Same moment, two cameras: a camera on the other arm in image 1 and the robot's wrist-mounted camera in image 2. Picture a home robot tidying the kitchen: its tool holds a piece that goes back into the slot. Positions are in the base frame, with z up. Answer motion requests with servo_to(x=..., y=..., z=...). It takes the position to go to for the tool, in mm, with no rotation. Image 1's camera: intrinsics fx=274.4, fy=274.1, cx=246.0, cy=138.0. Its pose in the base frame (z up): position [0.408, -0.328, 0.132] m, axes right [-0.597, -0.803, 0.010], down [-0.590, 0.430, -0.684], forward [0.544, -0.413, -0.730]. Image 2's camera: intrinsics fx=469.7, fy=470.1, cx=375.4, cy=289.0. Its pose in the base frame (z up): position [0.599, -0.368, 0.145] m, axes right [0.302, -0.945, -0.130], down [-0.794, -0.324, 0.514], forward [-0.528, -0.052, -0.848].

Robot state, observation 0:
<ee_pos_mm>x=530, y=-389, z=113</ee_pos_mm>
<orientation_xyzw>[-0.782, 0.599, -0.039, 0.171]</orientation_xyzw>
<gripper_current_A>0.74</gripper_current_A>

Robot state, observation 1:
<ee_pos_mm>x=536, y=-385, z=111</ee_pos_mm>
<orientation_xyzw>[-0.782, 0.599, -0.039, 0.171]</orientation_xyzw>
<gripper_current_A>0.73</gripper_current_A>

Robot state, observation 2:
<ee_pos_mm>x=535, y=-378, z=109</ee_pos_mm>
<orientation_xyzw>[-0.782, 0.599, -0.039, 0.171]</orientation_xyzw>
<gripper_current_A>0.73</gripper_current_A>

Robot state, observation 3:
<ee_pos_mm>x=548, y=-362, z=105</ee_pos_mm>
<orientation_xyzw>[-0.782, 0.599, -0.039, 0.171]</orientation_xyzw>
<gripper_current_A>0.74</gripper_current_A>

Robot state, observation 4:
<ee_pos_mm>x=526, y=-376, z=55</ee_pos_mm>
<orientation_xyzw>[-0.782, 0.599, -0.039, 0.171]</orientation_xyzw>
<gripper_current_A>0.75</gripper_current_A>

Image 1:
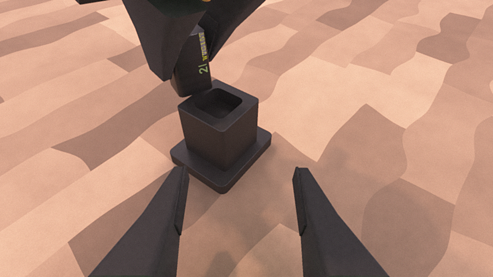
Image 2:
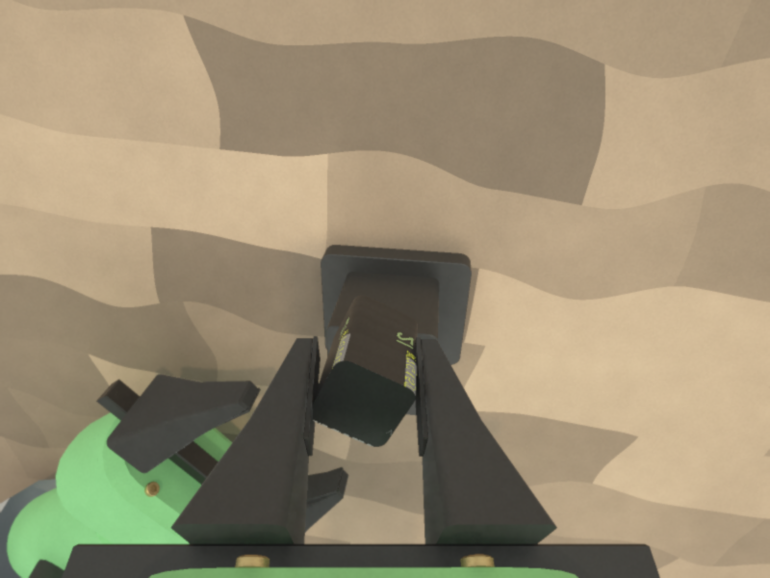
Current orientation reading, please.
[-0.782, 0.599, -0.039, 0.171]

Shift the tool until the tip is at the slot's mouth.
servo_to(x=509, y=-382, z=51)

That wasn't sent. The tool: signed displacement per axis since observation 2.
x=-9, y=2, z=-54
